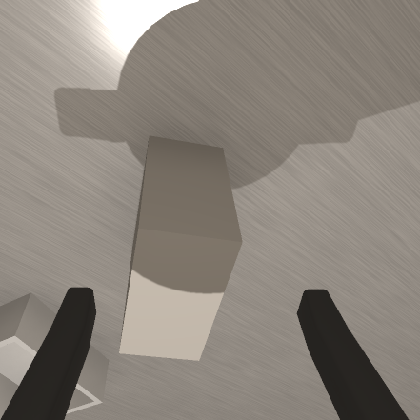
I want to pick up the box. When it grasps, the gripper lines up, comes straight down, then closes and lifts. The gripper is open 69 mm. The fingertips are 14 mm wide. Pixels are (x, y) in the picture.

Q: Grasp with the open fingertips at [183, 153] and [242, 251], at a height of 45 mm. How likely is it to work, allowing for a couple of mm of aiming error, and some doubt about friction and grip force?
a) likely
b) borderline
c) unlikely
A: c
